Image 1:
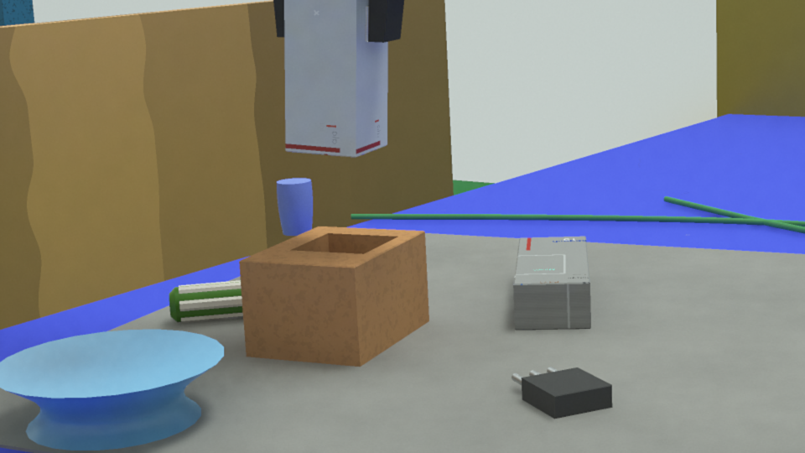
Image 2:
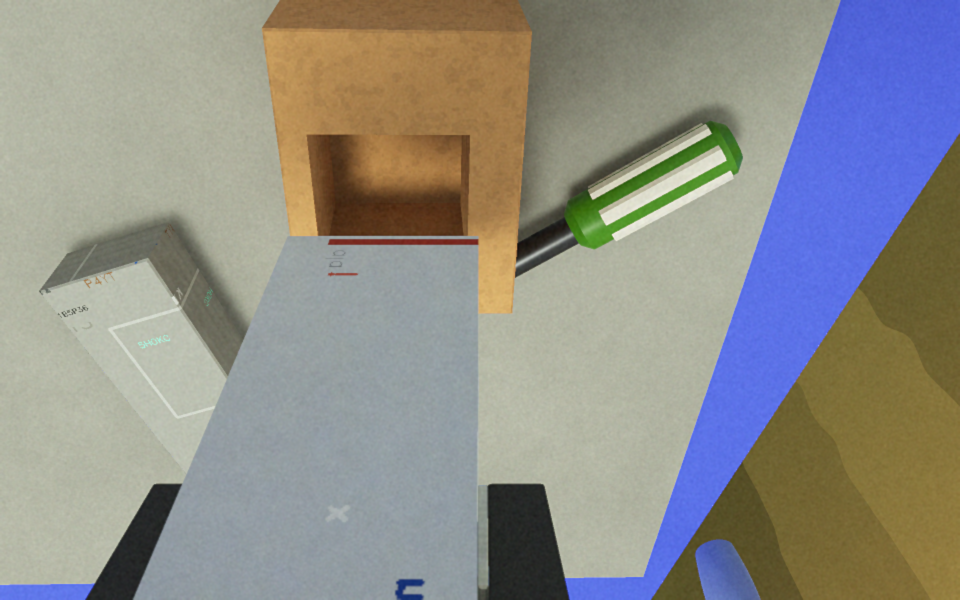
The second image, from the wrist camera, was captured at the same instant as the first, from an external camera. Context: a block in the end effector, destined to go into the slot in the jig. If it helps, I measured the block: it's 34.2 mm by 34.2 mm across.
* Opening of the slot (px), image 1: (345, 243)
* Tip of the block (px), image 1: (337, 148)
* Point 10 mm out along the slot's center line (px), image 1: (343, 221)
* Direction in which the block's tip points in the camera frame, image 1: [-0.01, 0.97, 0.23]
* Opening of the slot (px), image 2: (392, 207)
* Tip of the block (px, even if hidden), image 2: (390, 311)
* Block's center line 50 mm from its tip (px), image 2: (353, 525)
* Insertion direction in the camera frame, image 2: [-0.07, -0.58, 0.81]
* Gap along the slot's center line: 44 mm
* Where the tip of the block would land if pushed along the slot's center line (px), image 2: (396, 205)
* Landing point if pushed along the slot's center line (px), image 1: (342, 243)

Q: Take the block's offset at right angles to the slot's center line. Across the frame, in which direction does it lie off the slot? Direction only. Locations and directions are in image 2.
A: right

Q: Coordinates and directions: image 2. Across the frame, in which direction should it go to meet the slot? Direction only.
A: left

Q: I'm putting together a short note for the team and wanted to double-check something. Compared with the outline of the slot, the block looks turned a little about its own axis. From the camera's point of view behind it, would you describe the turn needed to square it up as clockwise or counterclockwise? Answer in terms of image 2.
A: Clockwise

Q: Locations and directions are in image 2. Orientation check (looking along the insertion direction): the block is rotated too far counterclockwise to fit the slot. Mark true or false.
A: True
